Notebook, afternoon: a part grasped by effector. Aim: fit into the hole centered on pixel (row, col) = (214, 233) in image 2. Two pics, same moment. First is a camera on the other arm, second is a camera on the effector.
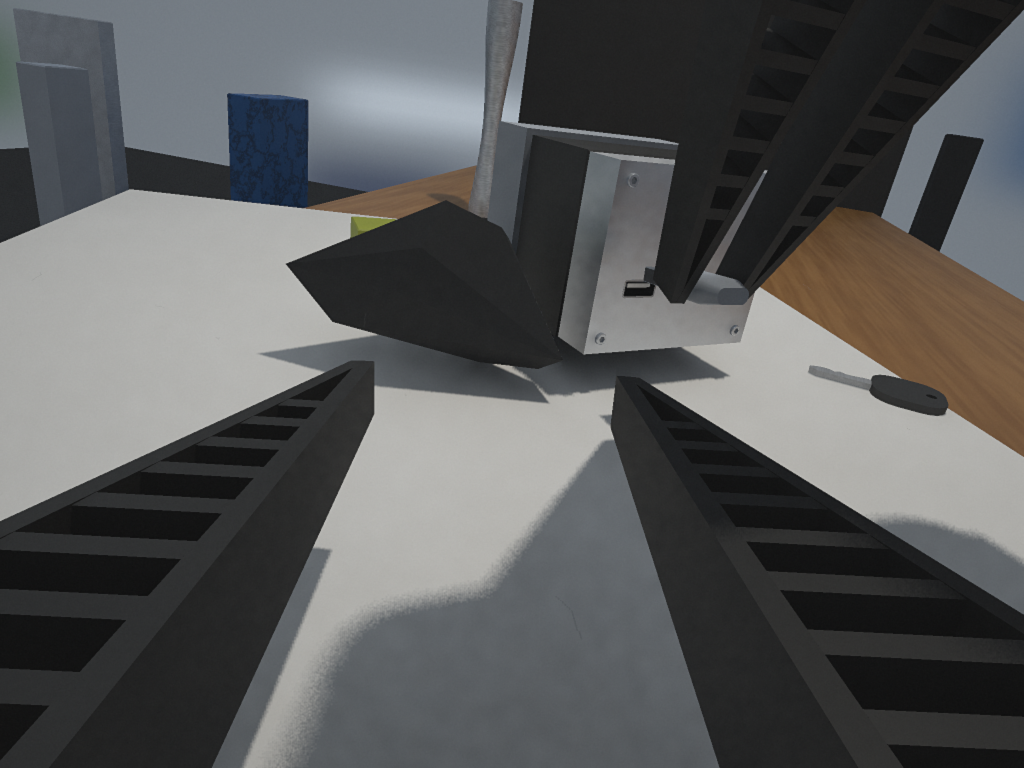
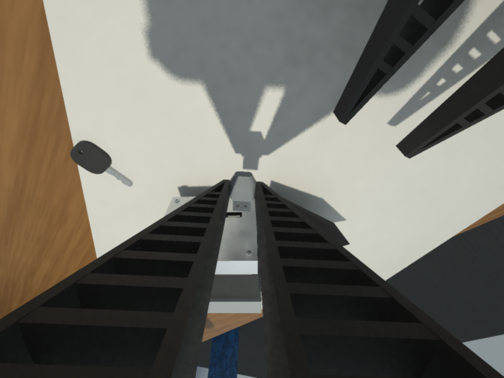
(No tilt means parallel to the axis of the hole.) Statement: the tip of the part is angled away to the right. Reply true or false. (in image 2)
false
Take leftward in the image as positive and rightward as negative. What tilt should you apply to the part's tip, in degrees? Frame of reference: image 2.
-5°
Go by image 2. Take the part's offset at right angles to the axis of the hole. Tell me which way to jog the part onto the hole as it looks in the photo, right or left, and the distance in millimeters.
Left, 6.1 millimeters
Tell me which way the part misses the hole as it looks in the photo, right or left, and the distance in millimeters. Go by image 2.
Right, 6.1 millimeters
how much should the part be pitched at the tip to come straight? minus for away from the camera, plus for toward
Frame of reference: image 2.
+7°
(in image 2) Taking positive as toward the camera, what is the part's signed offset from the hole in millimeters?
+10.8 mm
